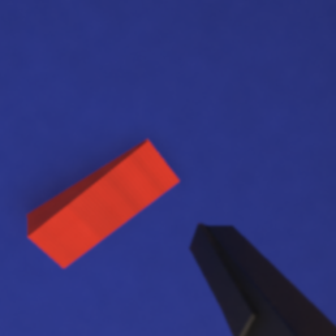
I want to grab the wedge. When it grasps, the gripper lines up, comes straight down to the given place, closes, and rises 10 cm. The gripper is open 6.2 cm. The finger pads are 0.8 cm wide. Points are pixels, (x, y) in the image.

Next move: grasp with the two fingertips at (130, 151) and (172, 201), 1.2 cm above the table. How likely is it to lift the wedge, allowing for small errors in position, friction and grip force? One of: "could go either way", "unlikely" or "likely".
unlikely
